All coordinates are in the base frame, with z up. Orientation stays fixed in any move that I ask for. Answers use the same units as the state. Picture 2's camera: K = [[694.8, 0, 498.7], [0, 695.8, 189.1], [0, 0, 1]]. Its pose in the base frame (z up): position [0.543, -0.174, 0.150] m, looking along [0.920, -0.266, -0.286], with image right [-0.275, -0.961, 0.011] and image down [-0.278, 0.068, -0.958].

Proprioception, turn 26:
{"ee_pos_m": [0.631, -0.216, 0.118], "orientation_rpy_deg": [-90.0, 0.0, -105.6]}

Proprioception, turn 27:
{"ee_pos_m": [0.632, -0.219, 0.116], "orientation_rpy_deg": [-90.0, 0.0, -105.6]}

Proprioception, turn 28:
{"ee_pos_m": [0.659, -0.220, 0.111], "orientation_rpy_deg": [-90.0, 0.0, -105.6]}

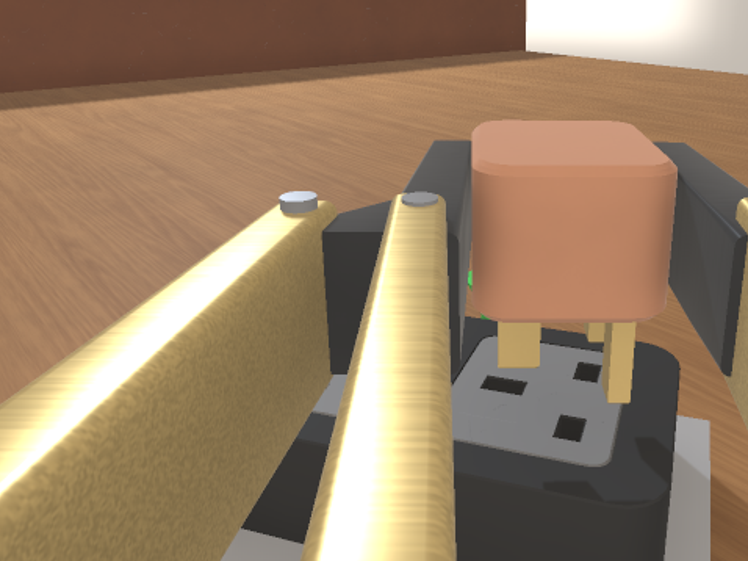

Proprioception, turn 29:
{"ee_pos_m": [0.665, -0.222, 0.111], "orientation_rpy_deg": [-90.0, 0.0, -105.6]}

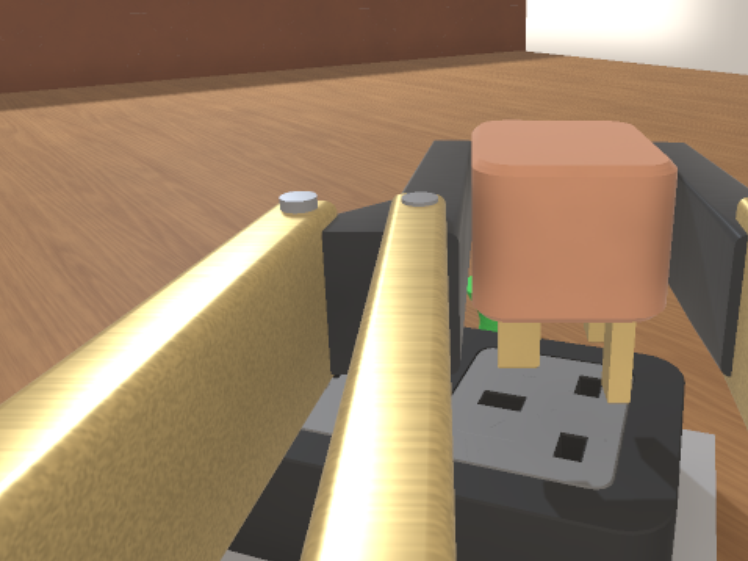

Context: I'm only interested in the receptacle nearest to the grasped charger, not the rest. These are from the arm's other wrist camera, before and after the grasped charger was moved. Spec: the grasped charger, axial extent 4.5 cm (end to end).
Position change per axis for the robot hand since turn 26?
[0.034, -0.006, -0.007]
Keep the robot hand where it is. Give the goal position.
[0.665, -0.222, 0.111]
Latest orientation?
[-90.0, 0.0, -105.6]
